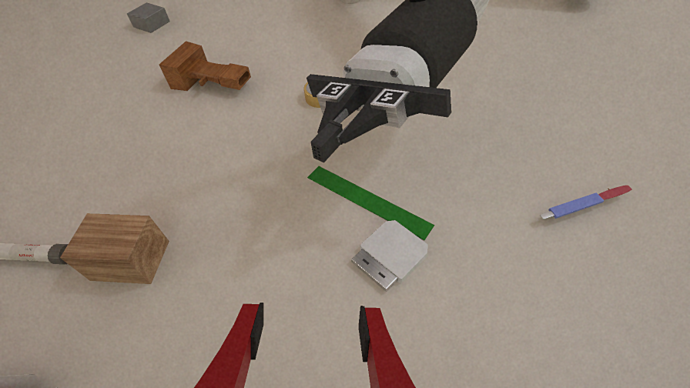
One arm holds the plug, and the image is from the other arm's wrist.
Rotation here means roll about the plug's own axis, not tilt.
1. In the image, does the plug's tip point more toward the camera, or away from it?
toward

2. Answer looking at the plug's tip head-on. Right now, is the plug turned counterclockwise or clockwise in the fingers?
clockwise
